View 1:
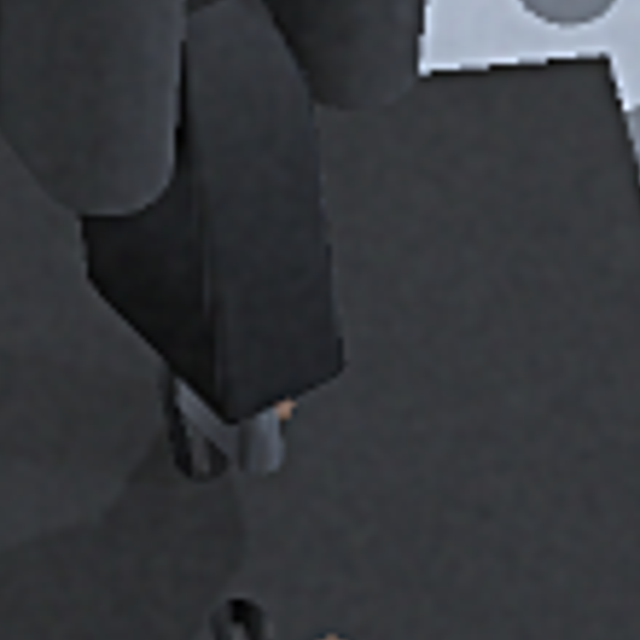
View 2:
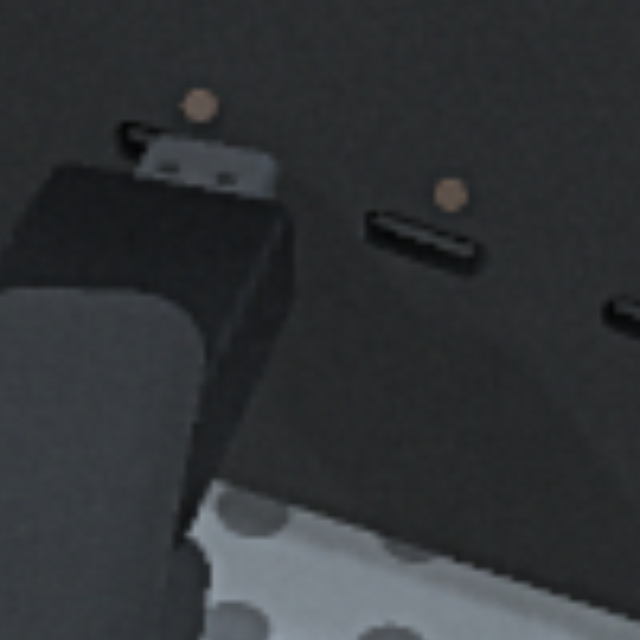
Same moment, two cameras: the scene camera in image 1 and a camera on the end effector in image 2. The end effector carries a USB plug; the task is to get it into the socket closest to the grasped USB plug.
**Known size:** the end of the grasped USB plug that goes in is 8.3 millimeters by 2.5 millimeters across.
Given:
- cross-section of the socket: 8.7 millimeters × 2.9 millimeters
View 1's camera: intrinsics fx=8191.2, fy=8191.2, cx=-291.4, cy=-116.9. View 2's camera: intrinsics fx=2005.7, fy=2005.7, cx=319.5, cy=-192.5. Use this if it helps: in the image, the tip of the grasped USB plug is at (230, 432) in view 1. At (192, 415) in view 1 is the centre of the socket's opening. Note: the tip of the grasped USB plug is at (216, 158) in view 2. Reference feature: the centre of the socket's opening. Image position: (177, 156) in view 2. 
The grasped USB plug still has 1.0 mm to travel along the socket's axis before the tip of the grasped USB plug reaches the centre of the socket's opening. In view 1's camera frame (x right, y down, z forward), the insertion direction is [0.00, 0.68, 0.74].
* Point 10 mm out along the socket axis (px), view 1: (202, 293)
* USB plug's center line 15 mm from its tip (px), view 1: (200, 211)
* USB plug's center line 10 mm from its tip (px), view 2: (158, 261)
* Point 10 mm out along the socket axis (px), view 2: (155, 257)
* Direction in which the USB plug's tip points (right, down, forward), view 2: [0.29, -0.44, 0.85]
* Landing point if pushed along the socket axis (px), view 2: (218, 148)
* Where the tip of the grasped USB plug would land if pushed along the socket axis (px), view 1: (229, 444)
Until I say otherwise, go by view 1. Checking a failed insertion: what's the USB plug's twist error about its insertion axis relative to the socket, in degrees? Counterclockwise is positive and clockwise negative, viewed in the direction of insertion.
21°
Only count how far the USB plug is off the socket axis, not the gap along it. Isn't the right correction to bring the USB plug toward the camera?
No
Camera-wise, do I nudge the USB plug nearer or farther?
farther
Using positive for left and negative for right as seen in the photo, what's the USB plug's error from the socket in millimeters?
-2.0 mm
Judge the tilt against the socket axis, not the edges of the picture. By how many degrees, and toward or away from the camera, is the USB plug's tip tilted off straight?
9 degrees, toward the camera.
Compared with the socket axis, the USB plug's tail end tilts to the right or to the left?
Left
